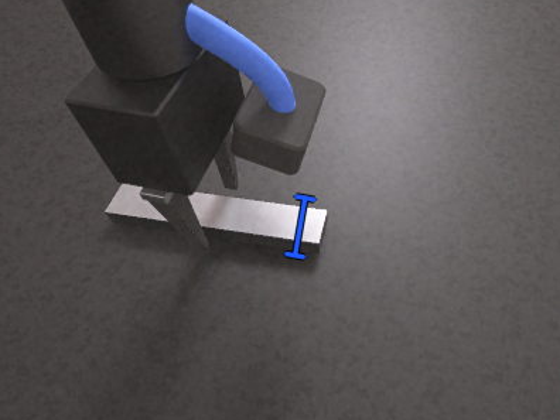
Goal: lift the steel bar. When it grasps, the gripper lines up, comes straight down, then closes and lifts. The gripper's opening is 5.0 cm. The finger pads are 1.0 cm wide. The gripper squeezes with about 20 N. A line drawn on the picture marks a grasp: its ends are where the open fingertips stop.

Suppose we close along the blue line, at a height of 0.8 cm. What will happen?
It swings in the fingers, since they grip too far from its center of mass.
